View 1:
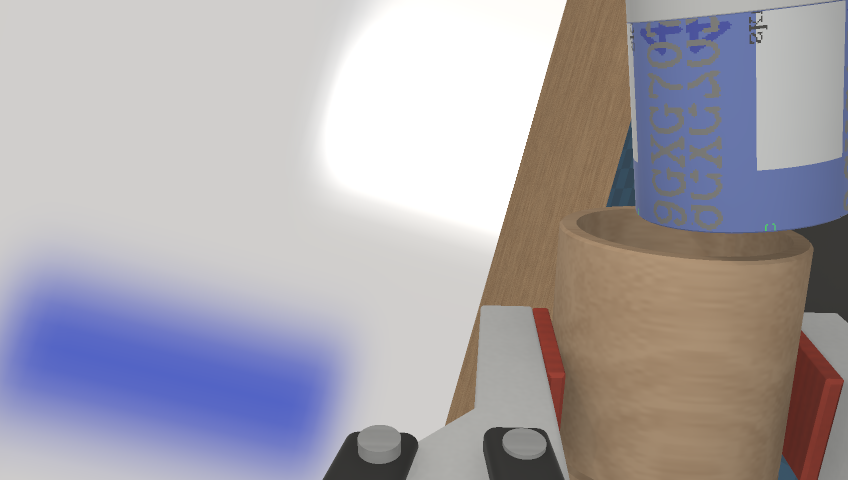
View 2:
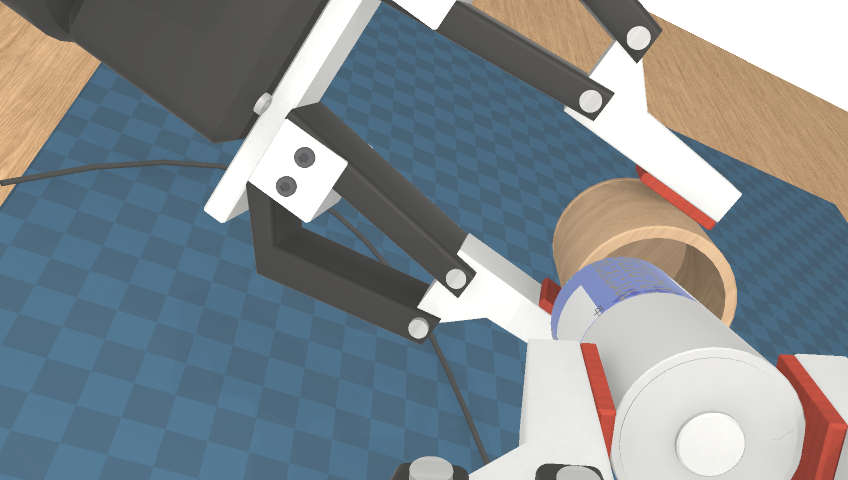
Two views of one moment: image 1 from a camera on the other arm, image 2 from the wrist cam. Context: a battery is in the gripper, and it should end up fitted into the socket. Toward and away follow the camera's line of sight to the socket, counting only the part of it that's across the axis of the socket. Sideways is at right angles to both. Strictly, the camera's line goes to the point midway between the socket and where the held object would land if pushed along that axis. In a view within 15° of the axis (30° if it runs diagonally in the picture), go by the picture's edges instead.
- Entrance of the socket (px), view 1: (681, 229)
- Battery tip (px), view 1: (740, 206)
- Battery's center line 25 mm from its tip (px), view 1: (737, 6)
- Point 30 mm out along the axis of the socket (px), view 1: (706, 0)
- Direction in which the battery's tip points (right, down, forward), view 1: [0.12, 0.96, 0.26]
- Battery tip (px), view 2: (617, 321)
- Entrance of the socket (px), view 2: (652, 304)
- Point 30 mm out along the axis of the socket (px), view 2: (691, 383)
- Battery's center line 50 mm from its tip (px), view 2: (708, 441)
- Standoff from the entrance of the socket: 4.4 mm
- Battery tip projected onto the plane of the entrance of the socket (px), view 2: (613, 311)
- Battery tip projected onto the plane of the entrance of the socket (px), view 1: (735, 240)
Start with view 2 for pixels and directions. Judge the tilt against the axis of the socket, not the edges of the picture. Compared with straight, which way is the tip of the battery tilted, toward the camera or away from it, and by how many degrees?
Away from the camera, 6°
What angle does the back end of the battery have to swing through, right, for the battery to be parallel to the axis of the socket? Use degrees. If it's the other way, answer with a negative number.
-7
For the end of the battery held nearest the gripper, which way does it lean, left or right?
right
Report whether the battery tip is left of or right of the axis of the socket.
Left
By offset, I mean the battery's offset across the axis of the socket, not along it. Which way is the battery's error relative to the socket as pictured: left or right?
Left
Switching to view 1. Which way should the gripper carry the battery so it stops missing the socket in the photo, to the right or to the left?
It should carry it to the left.
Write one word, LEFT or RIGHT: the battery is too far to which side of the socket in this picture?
RIGHT
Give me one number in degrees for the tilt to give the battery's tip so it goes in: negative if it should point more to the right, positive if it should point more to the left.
+7°
